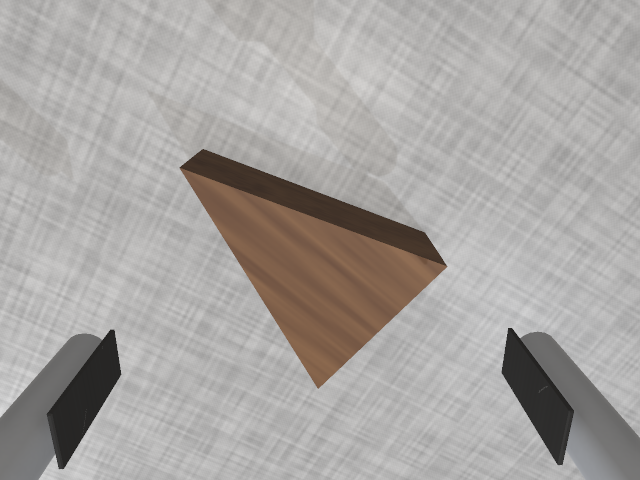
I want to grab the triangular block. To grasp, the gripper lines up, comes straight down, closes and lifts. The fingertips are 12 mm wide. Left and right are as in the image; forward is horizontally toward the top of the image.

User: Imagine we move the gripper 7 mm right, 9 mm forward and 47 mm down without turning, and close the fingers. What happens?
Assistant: It's held firmly, and lifts cleanly.

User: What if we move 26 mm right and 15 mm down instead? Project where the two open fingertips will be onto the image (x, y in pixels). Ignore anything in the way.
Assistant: (241, 318) and (582, 317)

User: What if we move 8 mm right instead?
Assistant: (154, 351) and (539, 349)
